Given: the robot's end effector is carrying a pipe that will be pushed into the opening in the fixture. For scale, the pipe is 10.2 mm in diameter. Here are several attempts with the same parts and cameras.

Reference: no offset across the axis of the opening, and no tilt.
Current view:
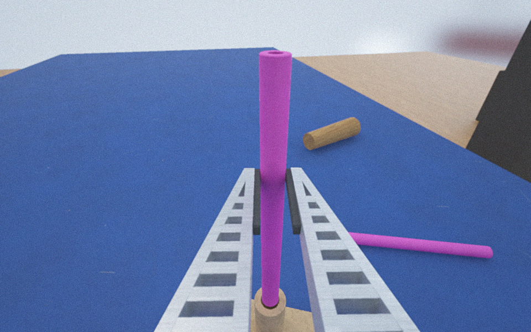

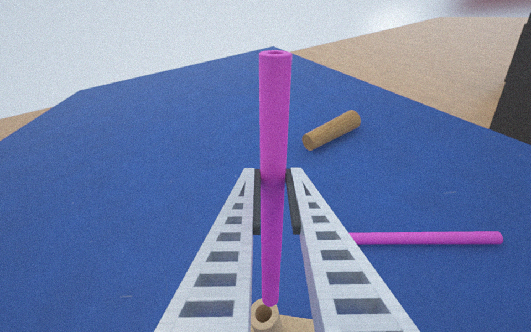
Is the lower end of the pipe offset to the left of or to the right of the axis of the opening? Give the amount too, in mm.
7 mm right
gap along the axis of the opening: 16 mm

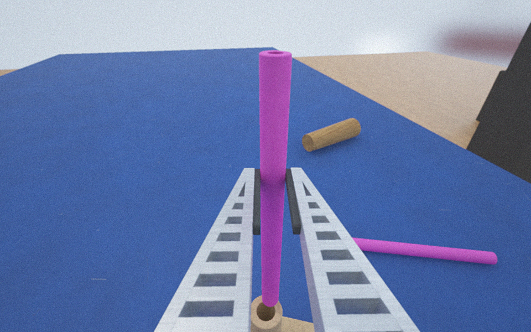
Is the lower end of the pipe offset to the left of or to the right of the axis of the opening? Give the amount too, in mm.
2 mm right
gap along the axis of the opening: 0 mm

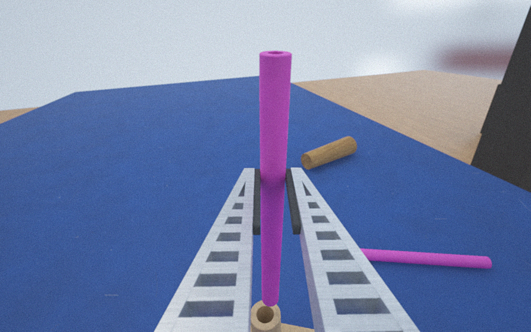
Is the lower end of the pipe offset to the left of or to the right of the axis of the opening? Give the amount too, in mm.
4 mm right
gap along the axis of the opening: 14 mm

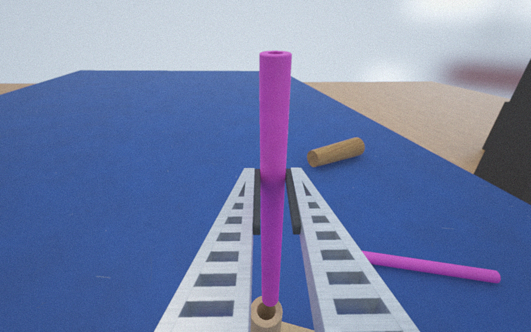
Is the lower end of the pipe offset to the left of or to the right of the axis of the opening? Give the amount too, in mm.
2 mm right
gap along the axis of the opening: 3 mm

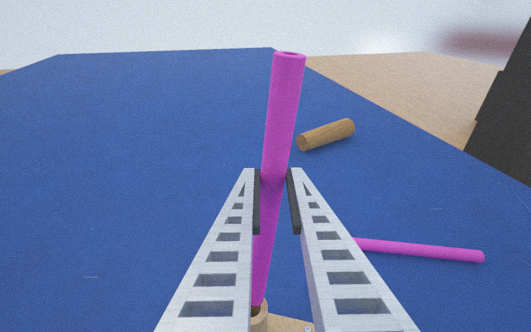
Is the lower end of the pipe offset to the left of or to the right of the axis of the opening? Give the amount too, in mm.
3 mm right
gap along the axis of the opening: 2 mm

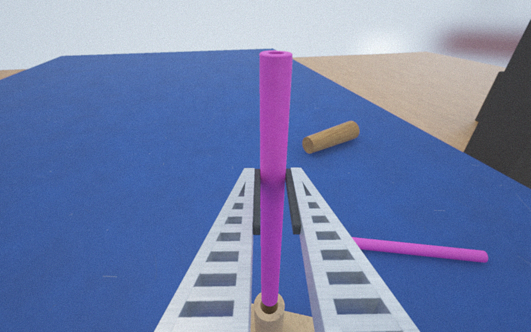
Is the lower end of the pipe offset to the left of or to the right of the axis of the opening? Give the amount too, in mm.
0 mm
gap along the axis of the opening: 8 mm

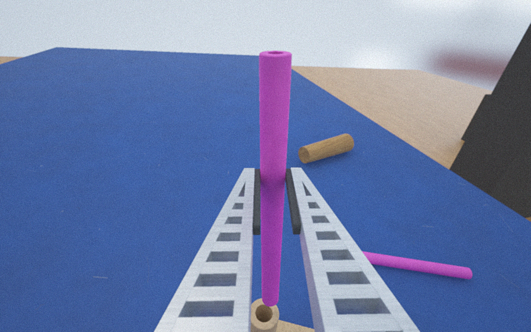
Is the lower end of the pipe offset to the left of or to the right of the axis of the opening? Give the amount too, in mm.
3 mm right
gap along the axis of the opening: 15 mm
